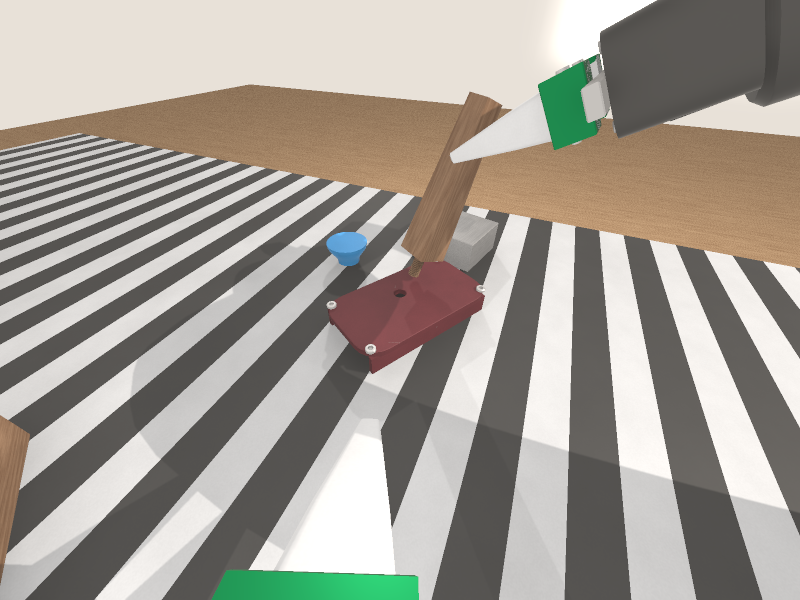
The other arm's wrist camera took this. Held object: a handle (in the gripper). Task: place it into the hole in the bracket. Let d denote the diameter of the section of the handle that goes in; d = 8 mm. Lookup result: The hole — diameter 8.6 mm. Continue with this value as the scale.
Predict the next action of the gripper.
Swing the handle's top 18.1° left and 10.9° towards the camera, pivoting on its bottom. Shift the handle 9.0 mm left and 16.5 mm towards the camera. Then push it straight in.

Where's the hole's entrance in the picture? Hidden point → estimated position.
[400, 293]

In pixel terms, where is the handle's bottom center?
[413, 274]

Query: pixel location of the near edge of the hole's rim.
[399, 296]

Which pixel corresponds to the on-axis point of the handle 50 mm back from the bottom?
[439, 210]

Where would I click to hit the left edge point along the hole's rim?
[393, 292]

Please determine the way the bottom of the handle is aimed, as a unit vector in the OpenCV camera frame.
[-0.33, 0.81, 0.48]

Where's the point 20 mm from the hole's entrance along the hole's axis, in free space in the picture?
[400, 269]

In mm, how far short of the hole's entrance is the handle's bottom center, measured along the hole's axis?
4.1 mm

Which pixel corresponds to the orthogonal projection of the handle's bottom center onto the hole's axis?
[400, 288]

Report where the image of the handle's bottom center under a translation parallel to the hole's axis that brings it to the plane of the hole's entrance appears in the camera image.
[413, 279]
